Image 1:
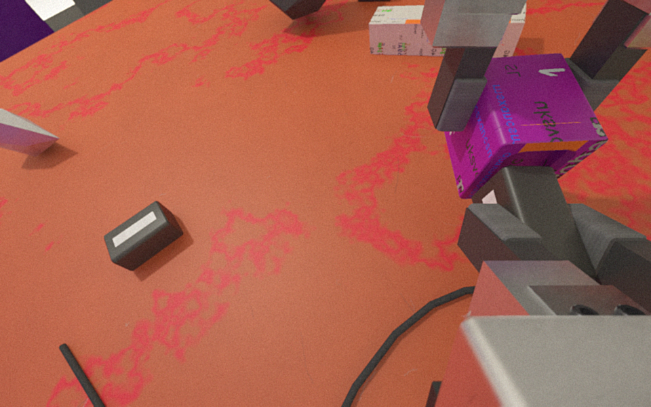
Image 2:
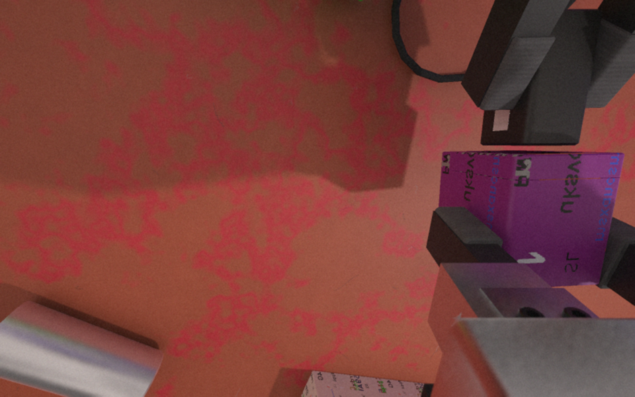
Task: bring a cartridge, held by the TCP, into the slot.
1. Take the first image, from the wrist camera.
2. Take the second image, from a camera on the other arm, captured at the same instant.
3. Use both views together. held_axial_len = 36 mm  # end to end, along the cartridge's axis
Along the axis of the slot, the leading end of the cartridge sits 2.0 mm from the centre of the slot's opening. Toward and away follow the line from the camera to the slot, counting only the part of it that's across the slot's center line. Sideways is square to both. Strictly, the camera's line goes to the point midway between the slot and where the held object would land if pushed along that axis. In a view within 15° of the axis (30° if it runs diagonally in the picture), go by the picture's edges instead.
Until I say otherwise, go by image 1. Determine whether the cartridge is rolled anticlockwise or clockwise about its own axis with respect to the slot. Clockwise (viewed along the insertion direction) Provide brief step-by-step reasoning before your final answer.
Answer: Across its leading end, its midline runs from (486, 182) to (528, 183)
Matched to the slot, that would run from (485, 183) to (530, 182)
So it's rolled about 5° clockwise
Answer: clockwise
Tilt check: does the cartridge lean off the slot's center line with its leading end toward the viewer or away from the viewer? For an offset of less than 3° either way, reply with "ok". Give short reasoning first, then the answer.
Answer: If it were straight, the cartridge would be seen about 66° from end-on
It's seen about 65° from end-on
Its rear end leans 66 - 65 = 1° toward the viewer, so its leading end points away from the viewer
Answer: ok
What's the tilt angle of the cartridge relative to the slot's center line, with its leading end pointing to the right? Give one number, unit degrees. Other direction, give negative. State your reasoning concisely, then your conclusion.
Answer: Leading end at (507, 183)
10 mm back along its center line: (515, 207)
If it were straight, that would be at (515, 207)
The difference has a component of 0.3 px to the left
At about 3.4 px/mm, that's 0.3 / 3.4 = 0.1 mm
Its rear end leans asin(0.1 / 10) = 1° that way, so its leading end points to the right
Answer: +1
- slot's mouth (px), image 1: (521, 174)
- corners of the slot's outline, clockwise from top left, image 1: (514, 155), (573, 152), (527, 190), (480, 191)
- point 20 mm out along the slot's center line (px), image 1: (540, 226)
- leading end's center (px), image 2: (523, 145)
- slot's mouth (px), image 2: (516, 152)
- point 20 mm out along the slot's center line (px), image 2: (524, 88)
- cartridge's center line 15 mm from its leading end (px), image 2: (530, 99)
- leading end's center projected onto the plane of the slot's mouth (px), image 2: (522, 151)
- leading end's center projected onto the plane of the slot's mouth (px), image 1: (506, 178)
